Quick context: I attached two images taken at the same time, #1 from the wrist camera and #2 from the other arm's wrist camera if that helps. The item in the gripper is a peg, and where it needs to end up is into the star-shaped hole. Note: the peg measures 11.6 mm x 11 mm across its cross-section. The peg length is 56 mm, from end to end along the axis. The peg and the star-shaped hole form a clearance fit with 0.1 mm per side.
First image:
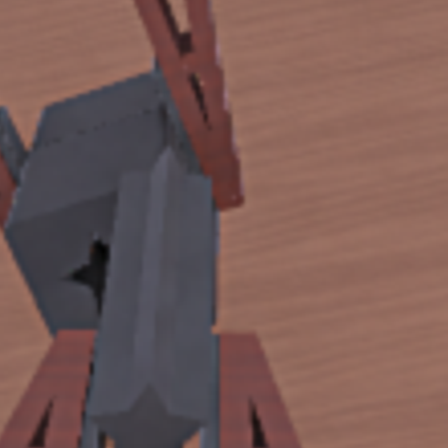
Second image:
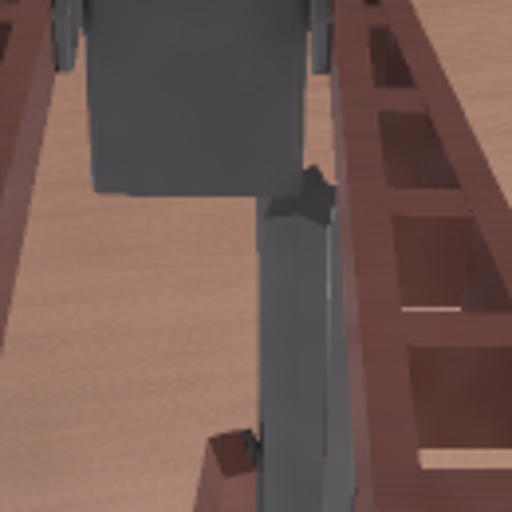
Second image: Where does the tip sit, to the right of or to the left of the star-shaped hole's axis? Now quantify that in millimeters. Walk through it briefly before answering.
Tip at [304, 195], star-shaped hole at [200, 132]
Gap along the axis ≈ 0.9 mm
Pushed straight in, it lands at [305, 189]
Its miss has a component of 104.7 px to the right
Scale that way ≈ 8.98 px/mm
Offset = 104.7 / 8.98 = 11.7 mm
Final answer: right, 11.7 mm
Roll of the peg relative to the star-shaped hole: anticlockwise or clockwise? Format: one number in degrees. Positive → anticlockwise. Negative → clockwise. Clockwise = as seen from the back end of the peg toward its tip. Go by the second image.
-23
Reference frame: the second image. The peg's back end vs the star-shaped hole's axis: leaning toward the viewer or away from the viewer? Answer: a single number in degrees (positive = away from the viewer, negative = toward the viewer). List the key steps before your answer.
Tip at [304, 195]
30 mm back along its center line: [301, 400]
If it were straight, that would be at [297, 399]
The difference has a component of 1.4 px toward the viewer
At about 6.5 px/mm, that's 1.4 / 6.5 = 0.2 mm
Its back end leans asin(0.2 / 30) = 0° that way
Final answer: 0
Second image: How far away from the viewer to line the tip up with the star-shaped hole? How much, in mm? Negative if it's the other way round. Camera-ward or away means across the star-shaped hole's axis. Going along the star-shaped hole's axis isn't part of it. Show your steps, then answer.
The second image: tip at [304, 195], star-shaped hole at [200, 132]
The first image: tip at [166, 189], star-shaped hole at [111, 277]
Let g be the gap along the axis, d the offset away from the second image's camera, and s the offset to the right in the second image
s ≈ 11.6 mm
In the second image it looks 6.9 mm out along the axis: 0.81 g - 0.58 d + 0.03 s = 6.9
In the first image it looks -12.3 mm out along the axis: 0.49 g + 0.76 d - 0.43 s = -12.3
Solving: g = 0.8 mm, d = -10.2 mm
Final answer: 10.2
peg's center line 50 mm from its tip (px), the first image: [150, 401]
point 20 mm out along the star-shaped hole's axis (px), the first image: [99, 356]
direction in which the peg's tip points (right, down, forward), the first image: [0.01, -0.53, 0.85]
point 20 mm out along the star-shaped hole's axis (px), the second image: [202, 267]
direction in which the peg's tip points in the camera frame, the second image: [-0.01, -0.90, -0.44]
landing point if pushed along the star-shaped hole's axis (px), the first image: [166, 186]
